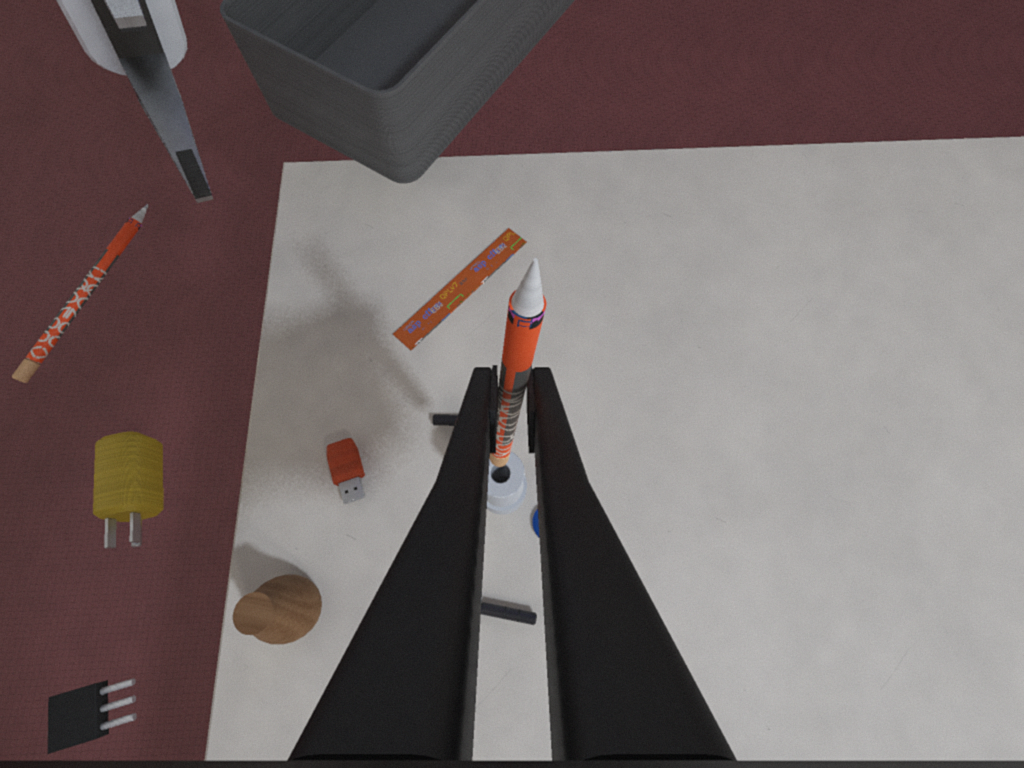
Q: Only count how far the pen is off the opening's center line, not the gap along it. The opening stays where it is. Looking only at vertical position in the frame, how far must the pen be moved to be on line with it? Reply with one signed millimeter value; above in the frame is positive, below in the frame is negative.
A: -1.1 mm
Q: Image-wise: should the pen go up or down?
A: Down
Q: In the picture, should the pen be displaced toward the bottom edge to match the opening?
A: Yes
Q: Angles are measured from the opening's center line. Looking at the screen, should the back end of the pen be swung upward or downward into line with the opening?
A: downward
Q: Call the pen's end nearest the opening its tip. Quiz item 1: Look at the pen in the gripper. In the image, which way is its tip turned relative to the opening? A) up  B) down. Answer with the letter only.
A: B
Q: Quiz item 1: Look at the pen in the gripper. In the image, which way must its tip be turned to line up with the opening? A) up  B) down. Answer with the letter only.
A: A
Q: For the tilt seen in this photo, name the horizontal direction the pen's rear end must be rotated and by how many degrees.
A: Left, 4°
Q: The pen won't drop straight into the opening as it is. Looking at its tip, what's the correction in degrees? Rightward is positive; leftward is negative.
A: +4°
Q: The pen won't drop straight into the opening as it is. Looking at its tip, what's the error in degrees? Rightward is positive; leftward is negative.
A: -4°
